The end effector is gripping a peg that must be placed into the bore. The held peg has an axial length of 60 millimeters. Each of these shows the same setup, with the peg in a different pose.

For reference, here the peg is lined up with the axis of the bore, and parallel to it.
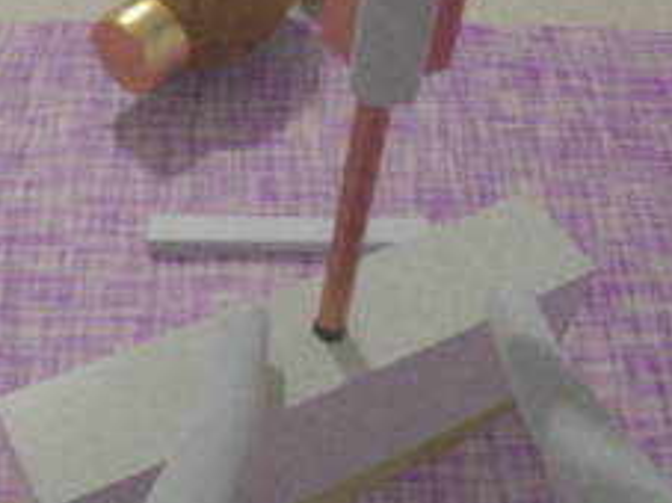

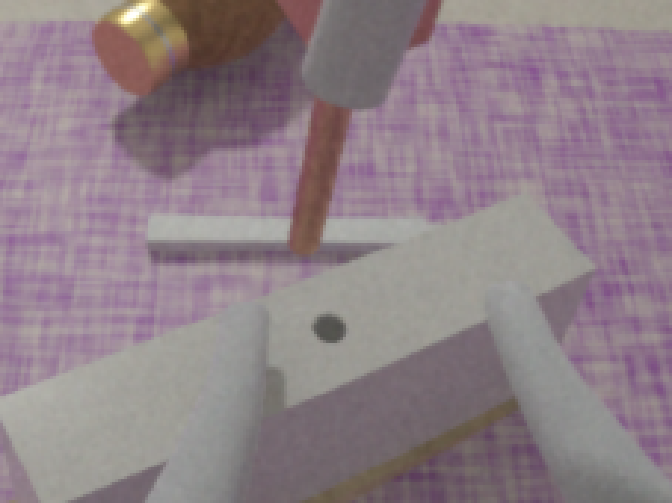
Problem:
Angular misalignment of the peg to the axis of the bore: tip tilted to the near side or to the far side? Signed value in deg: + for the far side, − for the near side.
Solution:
17
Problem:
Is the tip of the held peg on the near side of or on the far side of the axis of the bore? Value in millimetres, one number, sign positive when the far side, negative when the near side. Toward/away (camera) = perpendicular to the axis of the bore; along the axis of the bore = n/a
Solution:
-1.2
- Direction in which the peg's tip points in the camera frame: [-0.07, 0.43, 0.90]

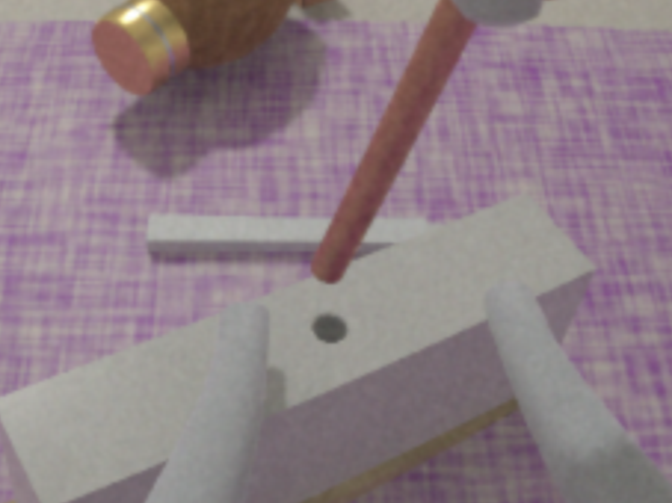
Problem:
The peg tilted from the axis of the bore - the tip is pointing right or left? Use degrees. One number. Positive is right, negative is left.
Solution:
-11
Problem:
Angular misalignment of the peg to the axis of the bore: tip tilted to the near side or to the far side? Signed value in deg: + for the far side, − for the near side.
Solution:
3
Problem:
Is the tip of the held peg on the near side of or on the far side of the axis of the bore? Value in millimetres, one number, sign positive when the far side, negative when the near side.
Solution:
-10.9
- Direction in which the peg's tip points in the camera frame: [-0.25, 0.58, 0.77]

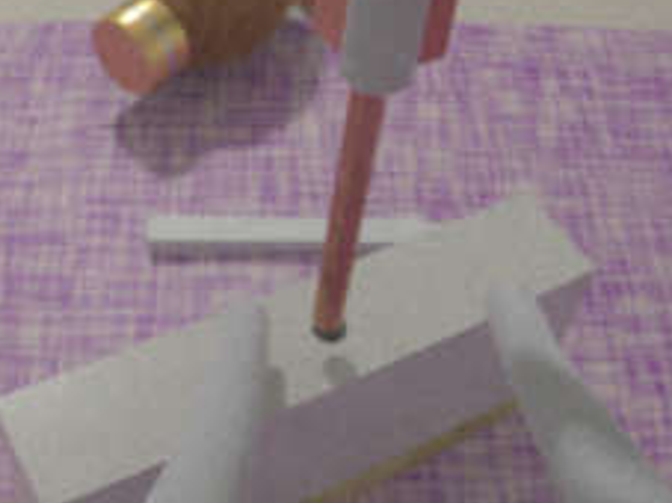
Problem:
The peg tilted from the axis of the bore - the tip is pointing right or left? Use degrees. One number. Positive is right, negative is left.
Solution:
0
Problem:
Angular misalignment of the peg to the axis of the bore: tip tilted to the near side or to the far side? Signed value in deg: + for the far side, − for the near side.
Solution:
-1
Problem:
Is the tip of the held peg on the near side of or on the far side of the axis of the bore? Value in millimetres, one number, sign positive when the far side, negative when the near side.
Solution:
-2.8
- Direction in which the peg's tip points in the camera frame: [-0.08, 0.68, 0.73]

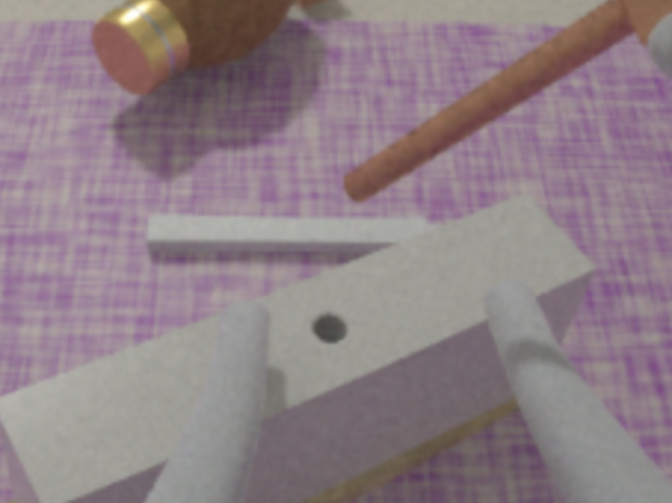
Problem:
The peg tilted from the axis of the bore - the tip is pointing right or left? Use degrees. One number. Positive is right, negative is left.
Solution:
-32
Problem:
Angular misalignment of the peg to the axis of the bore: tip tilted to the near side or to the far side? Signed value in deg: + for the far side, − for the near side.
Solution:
10
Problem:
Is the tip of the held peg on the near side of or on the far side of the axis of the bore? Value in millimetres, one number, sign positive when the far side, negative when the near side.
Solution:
2.1
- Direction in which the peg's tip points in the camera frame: [-0.56, 0.36, 0.75]

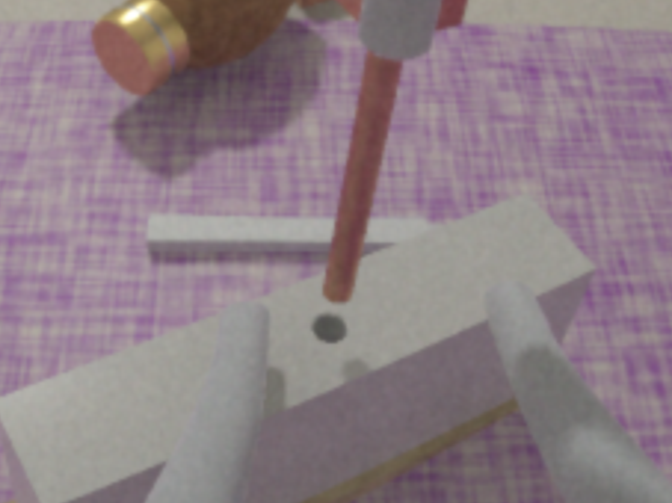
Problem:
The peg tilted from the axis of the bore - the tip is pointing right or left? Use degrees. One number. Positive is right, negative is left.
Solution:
0
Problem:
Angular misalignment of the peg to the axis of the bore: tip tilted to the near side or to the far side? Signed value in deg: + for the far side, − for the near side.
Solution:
0
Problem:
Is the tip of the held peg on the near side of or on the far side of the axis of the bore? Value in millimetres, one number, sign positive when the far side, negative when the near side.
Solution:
-0.2
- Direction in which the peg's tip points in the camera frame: [-0.09, 0.67, 0.74]
